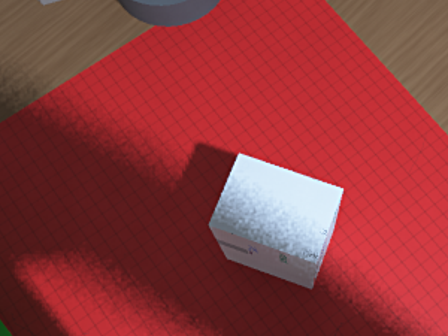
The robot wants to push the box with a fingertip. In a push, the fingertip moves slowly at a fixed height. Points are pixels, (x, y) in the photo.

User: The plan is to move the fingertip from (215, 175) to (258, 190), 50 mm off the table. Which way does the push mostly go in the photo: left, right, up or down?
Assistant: right

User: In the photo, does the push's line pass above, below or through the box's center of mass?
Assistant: Above it

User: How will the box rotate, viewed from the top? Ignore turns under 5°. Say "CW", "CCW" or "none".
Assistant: CW
